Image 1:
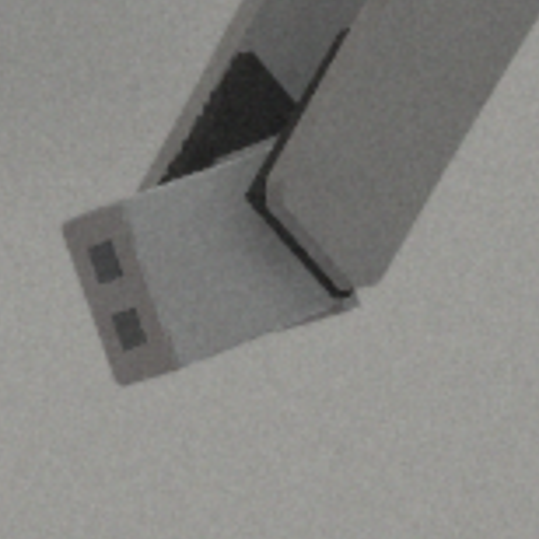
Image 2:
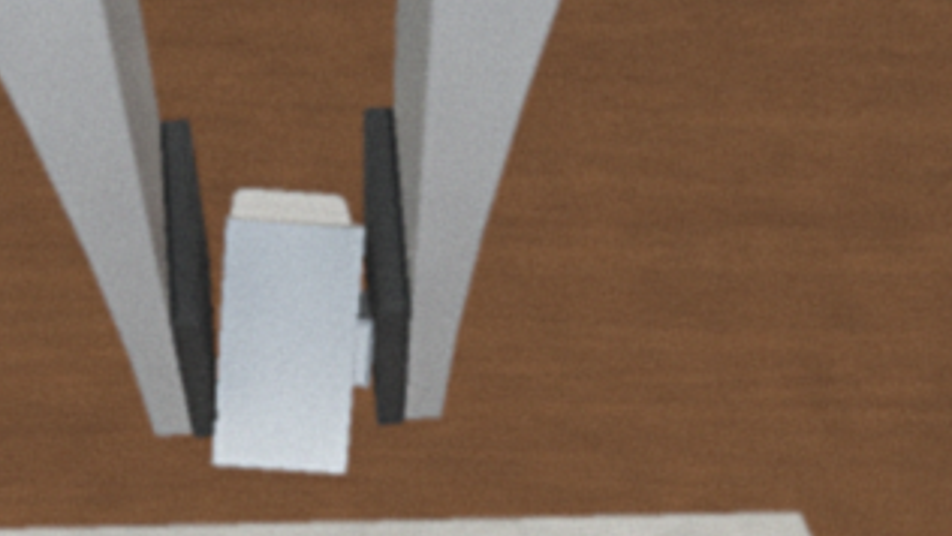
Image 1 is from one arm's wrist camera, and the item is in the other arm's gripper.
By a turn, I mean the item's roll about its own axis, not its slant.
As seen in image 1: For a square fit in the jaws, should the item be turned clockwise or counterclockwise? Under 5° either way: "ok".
Clockwise
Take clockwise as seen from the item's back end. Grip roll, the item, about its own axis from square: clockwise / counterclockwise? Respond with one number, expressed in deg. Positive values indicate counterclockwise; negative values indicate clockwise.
-8
